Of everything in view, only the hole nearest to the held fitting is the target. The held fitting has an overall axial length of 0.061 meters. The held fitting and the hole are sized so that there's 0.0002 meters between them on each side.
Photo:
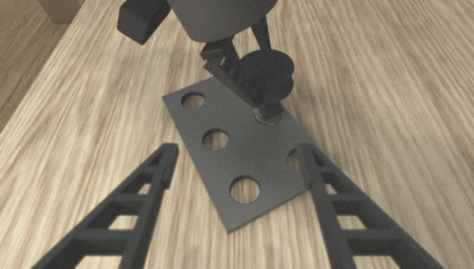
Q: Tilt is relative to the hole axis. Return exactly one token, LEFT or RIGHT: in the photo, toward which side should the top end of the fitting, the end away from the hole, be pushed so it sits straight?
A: RIGHT
